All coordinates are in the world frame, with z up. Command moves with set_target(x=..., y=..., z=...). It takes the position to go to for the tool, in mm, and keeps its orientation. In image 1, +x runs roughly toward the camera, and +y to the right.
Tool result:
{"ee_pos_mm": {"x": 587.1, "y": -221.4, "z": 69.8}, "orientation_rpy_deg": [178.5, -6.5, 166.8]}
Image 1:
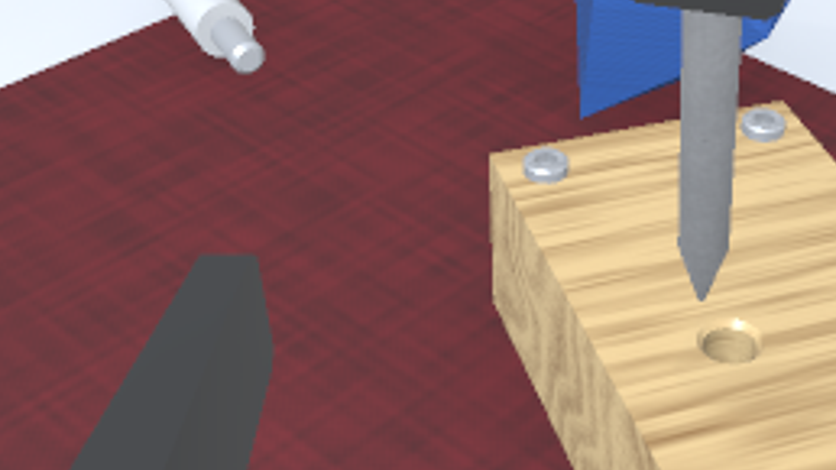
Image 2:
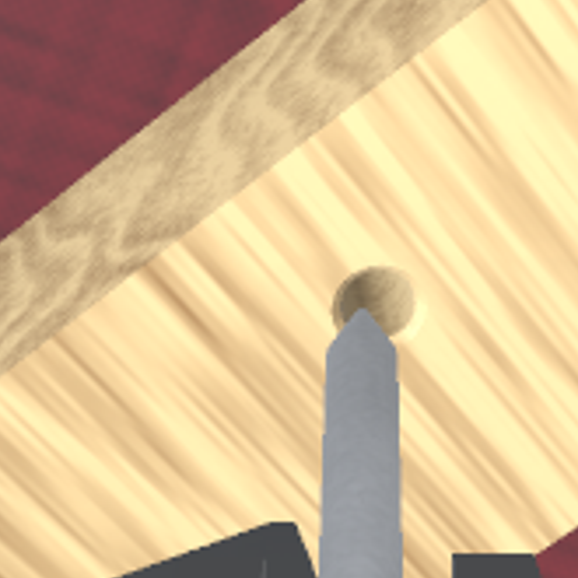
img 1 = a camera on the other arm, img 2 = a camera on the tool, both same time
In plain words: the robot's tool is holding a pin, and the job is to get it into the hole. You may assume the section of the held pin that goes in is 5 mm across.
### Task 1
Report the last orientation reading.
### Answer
[178.5, -6.5, 166.8]

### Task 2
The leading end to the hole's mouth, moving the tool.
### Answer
set_target(x=585.9, y=-217.8, z=63.3)

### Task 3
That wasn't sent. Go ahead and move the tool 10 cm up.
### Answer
set_target(x=587.1, y=-221.4, z=169.8)
